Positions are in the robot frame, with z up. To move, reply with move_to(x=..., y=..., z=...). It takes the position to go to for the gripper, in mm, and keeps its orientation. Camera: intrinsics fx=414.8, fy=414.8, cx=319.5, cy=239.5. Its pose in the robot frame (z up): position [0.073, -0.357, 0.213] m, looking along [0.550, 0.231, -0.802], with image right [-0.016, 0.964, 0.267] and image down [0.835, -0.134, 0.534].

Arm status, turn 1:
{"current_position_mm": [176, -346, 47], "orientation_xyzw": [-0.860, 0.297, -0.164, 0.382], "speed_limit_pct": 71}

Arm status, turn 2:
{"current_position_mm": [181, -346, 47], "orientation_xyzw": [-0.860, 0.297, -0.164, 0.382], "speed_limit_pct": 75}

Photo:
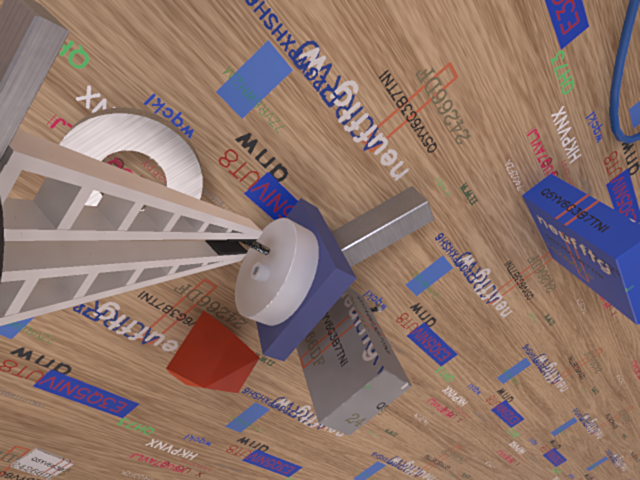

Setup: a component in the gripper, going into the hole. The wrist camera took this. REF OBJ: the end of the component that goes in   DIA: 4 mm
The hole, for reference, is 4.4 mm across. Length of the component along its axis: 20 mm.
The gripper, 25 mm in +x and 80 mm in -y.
move_to(x=206, y=-426, z=47)

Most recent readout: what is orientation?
[-0.860, 0.297, -0.164, 0.382]

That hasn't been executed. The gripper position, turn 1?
[176, -346, 47]
